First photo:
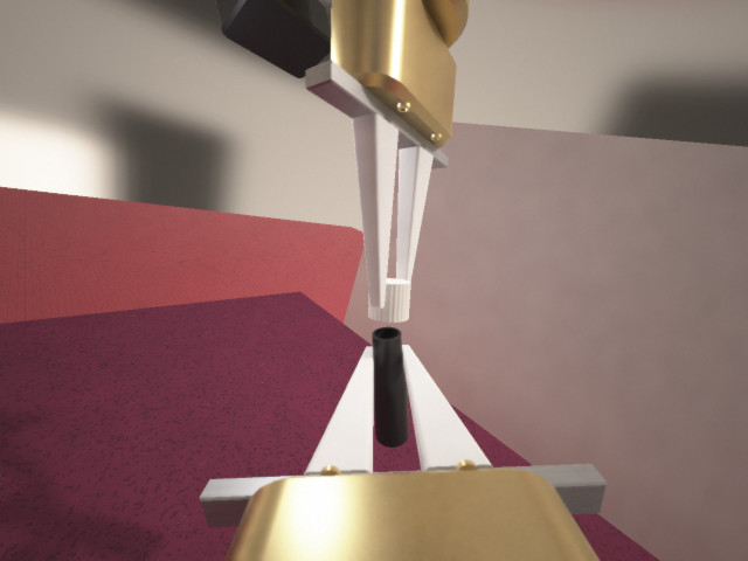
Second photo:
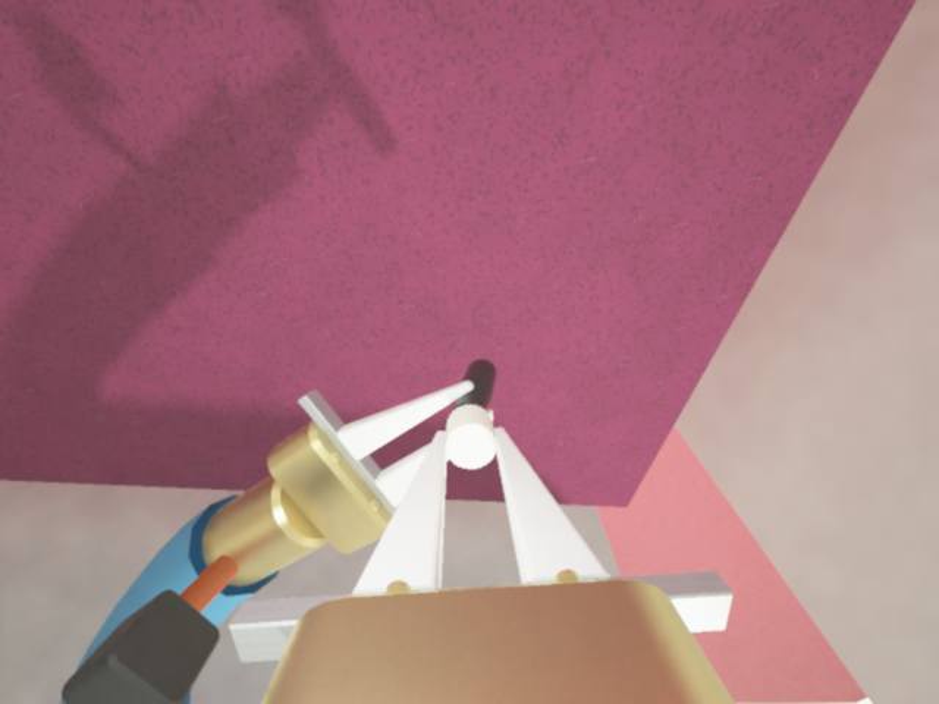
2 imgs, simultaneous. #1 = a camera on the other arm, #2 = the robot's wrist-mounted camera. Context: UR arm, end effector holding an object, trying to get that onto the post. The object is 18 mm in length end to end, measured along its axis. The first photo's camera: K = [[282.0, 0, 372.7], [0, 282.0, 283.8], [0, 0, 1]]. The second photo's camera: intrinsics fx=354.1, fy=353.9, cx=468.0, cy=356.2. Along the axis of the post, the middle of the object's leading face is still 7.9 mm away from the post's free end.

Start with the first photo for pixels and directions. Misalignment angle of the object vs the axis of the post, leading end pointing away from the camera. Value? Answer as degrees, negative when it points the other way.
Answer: -9
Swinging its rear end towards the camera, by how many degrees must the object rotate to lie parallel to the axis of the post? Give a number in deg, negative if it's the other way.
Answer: +9
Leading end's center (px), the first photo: (388, 316)
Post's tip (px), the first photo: (386, 333)
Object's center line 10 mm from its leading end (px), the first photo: (389, 297)
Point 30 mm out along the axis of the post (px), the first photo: (383, 275)
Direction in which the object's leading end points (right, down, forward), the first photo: [-0.04, 0.99, 0.15]
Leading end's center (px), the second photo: (469, 425)
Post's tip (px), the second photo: (467, 417)
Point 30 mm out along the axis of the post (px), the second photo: (455, 451)
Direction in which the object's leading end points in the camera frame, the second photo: [-0.03, -0.29, 0.96]
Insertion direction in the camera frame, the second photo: [0.15, -0.28, 0.95]
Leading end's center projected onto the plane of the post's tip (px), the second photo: (472, 417)
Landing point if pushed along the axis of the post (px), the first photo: (389, 331)
